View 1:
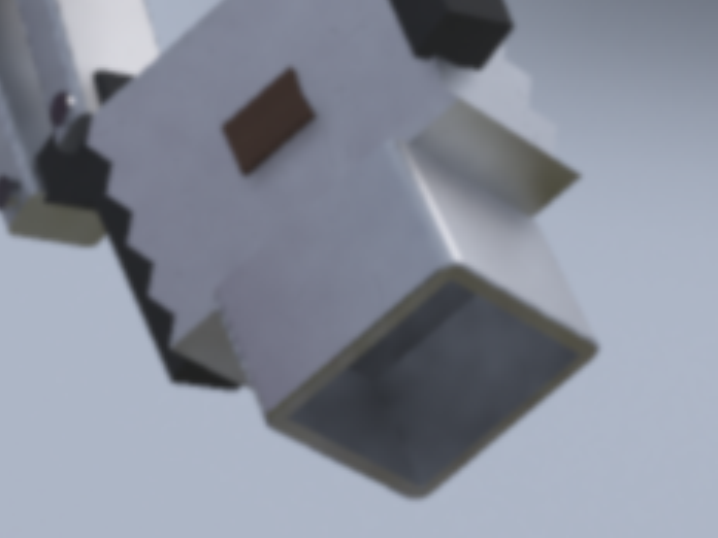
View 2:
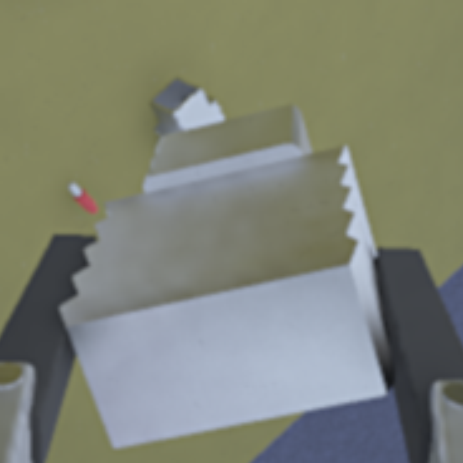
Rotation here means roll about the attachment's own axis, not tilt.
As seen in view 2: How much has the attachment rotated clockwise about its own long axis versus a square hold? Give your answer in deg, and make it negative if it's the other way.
-18

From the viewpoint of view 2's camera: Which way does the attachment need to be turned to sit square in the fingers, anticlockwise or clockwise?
clockwise

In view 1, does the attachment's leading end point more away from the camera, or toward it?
toward
